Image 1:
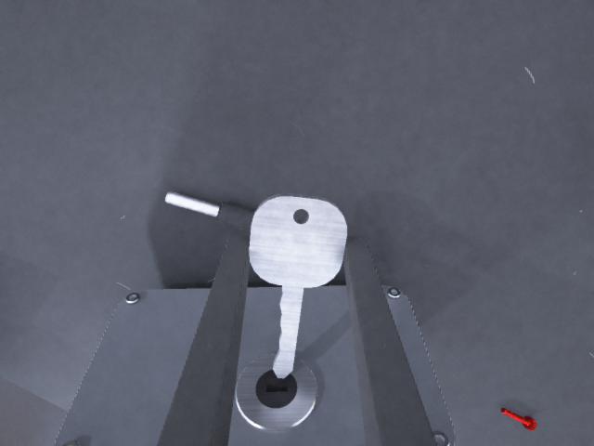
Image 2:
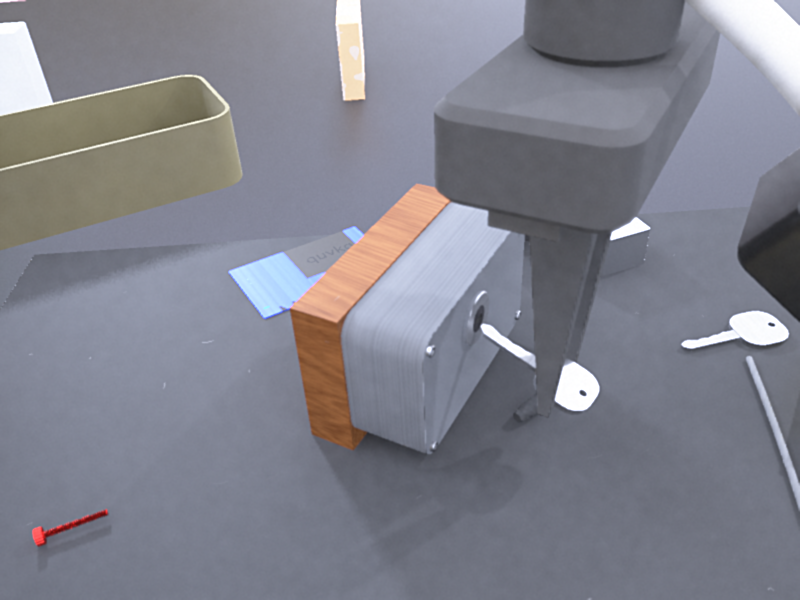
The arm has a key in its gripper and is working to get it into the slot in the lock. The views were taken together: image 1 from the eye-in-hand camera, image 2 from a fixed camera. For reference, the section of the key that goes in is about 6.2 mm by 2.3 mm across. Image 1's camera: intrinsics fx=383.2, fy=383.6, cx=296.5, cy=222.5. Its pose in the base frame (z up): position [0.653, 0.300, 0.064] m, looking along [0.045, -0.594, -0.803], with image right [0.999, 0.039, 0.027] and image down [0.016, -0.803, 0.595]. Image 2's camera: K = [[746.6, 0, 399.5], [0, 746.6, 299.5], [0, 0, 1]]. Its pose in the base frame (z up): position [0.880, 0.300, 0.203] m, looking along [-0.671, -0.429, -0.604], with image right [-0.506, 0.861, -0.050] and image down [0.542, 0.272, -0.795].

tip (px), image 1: [280, 375]
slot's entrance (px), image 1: [276, 387]
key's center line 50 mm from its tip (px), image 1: [300, 214]
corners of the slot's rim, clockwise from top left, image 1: [265, 384], [287, 383], [287, 391], [265, 392]
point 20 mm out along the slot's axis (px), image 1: [274, 346]
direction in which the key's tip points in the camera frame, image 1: [-0.12, 0.94, 0.31]
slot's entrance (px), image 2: [478, 318]
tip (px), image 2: [481, 326]
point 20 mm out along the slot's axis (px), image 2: [523, 331]
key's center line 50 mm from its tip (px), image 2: [581, 395]
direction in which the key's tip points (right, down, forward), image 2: [-0.79, -0.55, 0.28]
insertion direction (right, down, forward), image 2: [-0.88, -0.25, 0.40]
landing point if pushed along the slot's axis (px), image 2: [477, 325]
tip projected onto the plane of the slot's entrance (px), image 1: [281, 378]

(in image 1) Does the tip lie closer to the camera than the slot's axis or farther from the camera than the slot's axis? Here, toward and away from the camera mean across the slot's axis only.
farther

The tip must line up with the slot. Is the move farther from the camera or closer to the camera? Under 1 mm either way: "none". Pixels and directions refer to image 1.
closer

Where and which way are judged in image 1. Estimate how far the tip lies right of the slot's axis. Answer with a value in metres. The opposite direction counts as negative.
+0.0015

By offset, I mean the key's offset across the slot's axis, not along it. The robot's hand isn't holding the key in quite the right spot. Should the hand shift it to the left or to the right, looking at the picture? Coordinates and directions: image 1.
It should shift it to the left.

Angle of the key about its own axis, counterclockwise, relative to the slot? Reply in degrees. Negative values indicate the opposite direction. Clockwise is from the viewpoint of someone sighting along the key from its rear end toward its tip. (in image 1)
-1.5

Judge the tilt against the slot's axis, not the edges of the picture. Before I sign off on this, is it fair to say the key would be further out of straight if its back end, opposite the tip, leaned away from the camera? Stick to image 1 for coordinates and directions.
Yes
